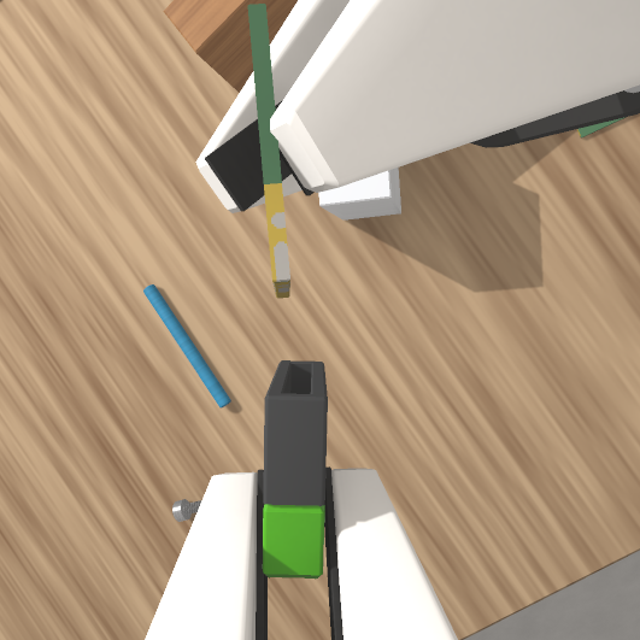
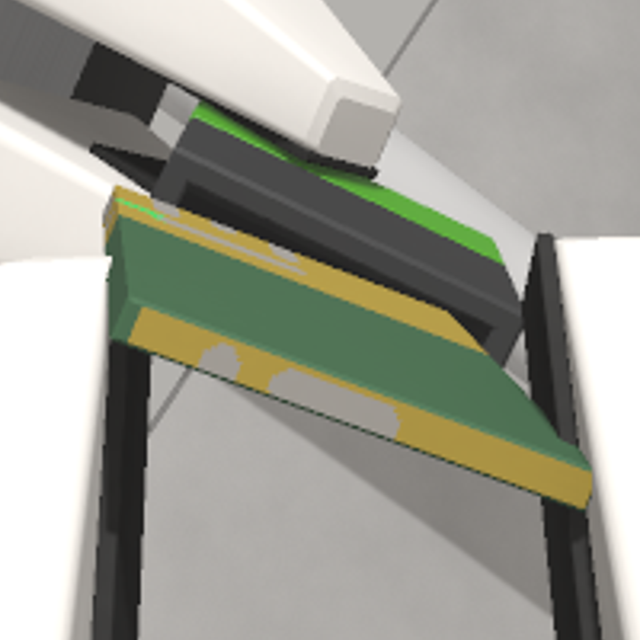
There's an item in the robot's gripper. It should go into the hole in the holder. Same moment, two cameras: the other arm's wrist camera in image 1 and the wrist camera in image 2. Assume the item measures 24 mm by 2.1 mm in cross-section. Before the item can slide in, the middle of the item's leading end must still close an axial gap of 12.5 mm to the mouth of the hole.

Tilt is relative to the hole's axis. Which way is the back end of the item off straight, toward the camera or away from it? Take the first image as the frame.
Away from the camera, by 7°.

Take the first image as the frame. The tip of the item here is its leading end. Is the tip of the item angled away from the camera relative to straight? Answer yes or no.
no

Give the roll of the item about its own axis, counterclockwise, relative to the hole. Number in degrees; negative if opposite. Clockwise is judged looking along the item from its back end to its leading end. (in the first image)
3

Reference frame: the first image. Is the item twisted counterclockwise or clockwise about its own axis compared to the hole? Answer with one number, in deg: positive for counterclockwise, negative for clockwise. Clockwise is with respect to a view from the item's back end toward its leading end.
3

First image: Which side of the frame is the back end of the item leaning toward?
Left

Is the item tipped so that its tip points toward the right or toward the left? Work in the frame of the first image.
Its tip points toward the right.

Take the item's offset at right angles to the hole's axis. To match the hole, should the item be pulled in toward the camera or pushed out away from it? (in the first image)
Pushed out

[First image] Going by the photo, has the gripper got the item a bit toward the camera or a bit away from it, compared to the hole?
A bit toward the camera, 5.1 mm.

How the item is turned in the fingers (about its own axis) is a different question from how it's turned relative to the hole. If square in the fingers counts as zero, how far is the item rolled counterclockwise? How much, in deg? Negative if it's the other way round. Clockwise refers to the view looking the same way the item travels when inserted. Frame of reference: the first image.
-25

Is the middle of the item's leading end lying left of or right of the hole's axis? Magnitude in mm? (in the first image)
left, 2.6 mm

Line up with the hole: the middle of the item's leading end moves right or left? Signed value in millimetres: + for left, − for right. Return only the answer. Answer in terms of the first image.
-2.6
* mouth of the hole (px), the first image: (299, 375)
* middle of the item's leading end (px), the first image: (282, 291)
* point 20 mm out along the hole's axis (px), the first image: (302, 238)
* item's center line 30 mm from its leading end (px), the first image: (262, 70)
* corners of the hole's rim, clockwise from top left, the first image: (291, 362), (311, 362), (310, 393), (282, 393)
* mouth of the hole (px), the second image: (331, 277)
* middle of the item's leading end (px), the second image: (278, 263)
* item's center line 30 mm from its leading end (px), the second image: (356, 395)
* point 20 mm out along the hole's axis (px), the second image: (332, 365)
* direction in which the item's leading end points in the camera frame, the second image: [-0.20, 0.01, 0.98]
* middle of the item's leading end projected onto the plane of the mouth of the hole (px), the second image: (283, 219)
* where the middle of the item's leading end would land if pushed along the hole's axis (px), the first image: (281, 381)

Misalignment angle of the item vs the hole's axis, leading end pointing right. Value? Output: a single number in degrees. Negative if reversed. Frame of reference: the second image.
-9
